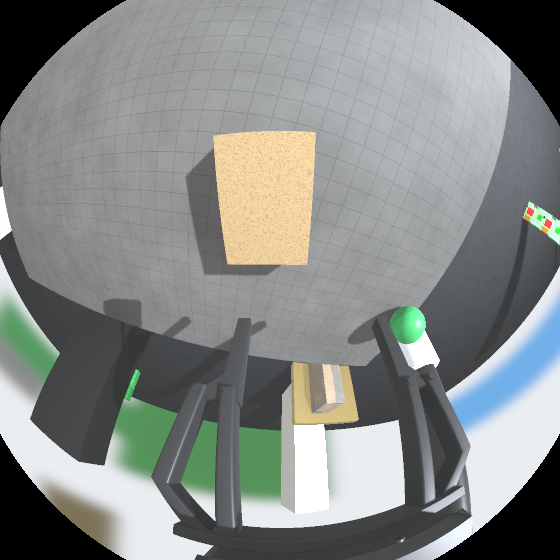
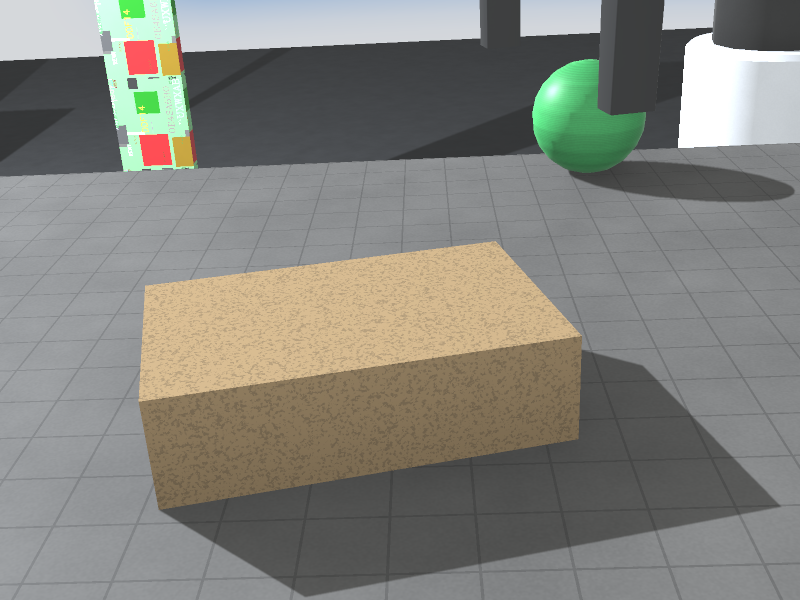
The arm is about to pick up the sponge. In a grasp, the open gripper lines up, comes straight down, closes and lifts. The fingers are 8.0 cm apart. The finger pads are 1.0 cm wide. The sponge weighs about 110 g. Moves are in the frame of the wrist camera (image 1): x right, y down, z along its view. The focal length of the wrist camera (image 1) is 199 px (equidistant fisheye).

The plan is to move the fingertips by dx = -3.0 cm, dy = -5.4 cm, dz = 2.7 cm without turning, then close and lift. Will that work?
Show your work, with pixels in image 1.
Open fingertips: [218, 244] and [322, 246]
Their height above the table: 1.4 cm
Way in: clear.
The fingers overlap it by 1.2 cm from their tips.
Width at the pads: 5.8 cm
Once gripped, the pads press on it head-on.
Weight: about 110 g
Center of mass: [266, 198], 3.5 cm horizontally from the middle of where it's gripped
The pads can hold that.
Answer: Yes

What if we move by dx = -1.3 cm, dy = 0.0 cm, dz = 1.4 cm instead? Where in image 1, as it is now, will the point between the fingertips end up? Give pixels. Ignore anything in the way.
[292, 320]

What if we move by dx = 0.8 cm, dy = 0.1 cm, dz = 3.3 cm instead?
[318, 315]

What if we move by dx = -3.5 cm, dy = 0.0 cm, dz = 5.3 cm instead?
[265, 311]

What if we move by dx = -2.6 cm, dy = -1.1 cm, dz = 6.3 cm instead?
[275, 298]
